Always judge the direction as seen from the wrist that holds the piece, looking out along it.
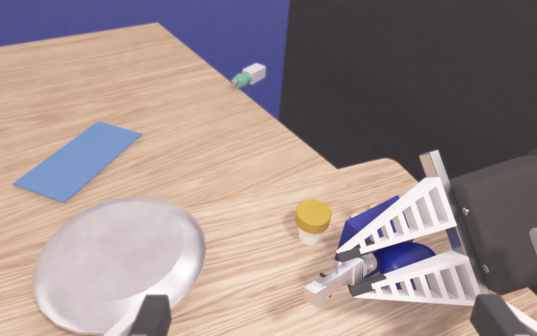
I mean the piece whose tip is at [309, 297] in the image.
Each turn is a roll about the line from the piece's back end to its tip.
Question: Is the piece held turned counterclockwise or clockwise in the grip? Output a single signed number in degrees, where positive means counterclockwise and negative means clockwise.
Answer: 24.5
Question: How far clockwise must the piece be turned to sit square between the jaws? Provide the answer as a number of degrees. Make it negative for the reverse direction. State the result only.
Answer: 24.5
